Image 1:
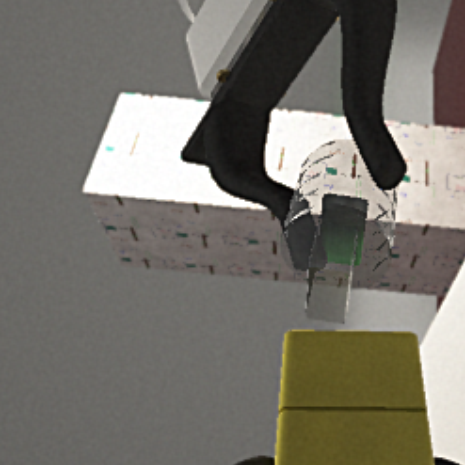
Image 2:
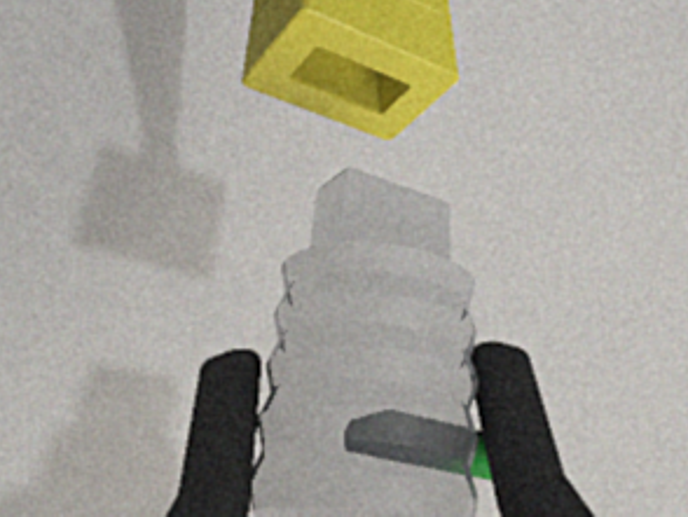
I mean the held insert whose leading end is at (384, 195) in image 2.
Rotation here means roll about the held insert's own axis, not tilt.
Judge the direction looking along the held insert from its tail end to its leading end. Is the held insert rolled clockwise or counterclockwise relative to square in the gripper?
Clockwise
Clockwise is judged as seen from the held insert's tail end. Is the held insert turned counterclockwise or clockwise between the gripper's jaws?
Clockwise
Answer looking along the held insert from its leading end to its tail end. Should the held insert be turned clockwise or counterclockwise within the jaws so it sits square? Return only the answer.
Clockwise
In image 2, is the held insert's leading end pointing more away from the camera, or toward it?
Away
